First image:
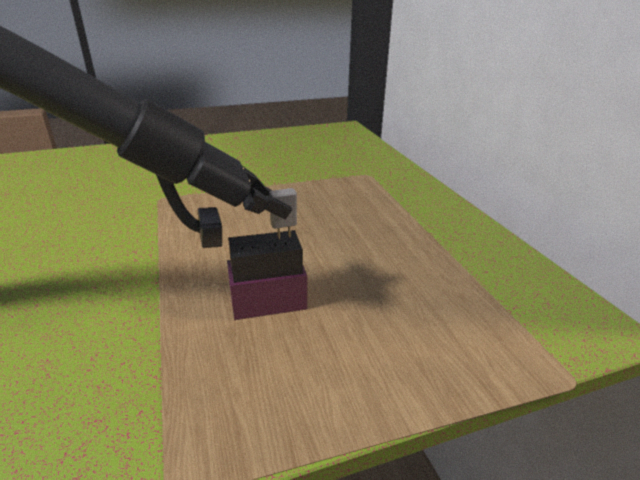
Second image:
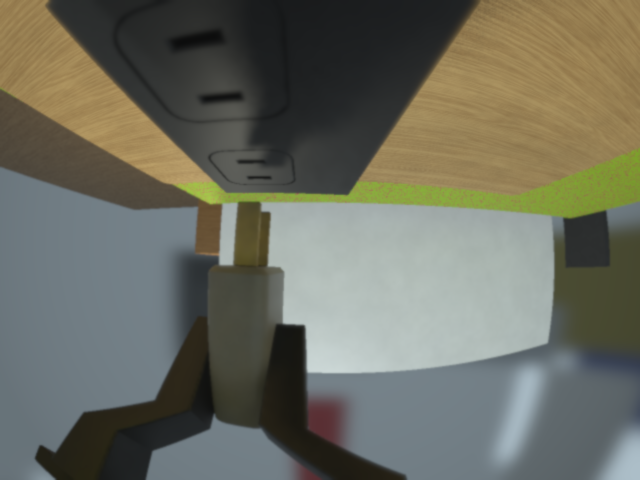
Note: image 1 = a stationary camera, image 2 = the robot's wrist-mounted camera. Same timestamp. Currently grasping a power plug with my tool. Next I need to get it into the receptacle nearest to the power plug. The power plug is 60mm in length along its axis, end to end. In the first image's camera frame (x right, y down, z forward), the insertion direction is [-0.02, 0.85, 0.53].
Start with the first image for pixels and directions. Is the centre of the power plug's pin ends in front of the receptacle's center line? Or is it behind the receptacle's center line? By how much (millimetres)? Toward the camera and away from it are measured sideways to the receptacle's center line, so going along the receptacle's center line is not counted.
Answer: Behind, 0.7 mm
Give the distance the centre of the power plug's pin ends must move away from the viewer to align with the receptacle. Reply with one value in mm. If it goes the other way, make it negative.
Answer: -0.7
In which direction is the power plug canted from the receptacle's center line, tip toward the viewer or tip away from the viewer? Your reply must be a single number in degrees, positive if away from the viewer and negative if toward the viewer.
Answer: 1
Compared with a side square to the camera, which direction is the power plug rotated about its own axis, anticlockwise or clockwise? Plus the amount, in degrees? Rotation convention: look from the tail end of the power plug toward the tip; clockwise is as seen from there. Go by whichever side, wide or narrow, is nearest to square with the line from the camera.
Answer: Unclear from this view: somewhere between 2° anticlockwise and 40° anticlockwise. A closer look or another angle would help.
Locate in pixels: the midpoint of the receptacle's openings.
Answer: [280, 244]
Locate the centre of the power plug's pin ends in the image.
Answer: [284, 236]
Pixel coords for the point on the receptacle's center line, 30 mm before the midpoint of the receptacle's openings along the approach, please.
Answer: [279, 222]
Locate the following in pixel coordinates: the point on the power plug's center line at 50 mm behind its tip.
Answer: [283, 199]
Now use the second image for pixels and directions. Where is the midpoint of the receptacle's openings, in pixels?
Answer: [255, 170]
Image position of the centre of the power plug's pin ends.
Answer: [255, 207]
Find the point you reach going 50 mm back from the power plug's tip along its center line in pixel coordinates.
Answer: [251, 375]
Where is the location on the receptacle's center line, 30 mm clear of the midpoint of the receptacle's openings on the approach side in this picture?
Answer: [249, 280]
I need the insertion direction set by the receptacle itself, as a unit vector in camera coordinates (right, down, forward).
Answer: [0.02, -1.00, 0.09]
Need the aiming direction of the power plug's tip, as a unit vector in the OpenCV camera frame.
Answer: [0.04, -0.99, 0.09]
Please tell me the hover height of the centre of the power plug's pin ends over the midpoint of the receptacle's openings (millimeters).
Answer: 9.5 mm
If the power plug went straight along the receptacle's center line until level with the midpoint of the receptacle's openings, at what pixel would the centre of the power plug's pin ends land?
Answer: [258, 176]
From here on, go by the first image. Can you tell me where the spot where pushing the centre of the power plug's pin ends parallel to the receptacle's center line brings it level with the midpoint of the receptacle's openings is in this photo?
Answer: [284, 243]
